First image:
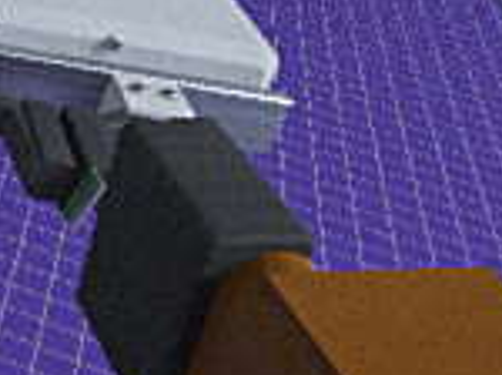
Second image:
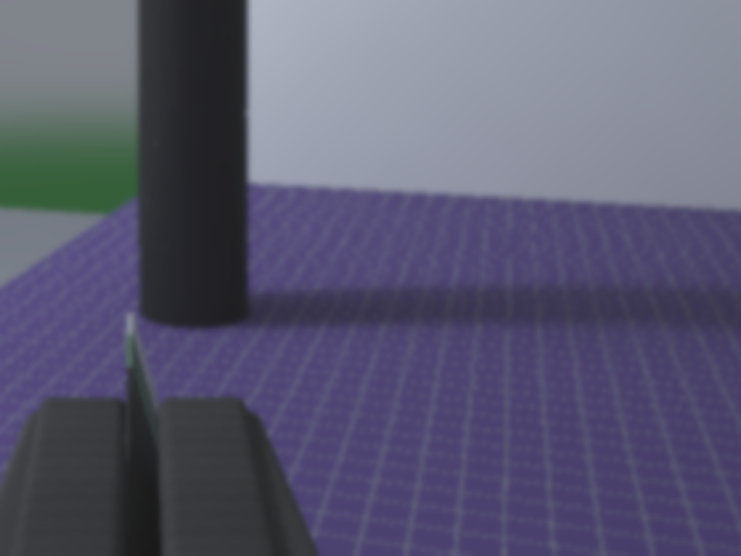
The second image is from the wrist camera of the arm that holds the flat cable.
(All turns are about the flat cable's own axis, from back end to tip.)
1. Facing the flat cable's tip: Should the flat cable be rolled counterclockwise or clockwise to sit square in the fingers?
Counterclockwise
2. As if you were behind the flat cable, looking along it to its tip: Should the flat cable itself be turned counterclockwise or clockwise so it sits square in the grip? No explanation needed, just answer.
Clockwise
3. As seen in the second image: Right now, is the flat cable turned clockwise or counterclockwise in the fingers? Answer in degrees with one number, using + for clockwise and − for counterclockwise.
-15
